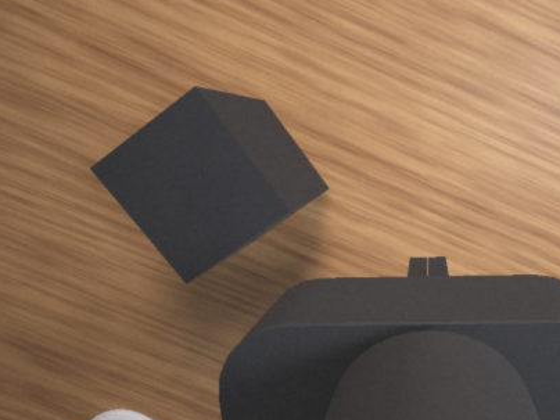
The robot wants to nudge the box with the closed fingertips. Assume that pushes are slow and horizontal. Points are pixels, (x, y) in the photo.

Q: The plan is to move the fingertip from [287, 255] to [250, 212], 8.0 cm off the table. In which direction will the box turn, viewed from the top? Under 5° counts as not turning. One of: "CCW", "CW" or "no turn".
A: CCW
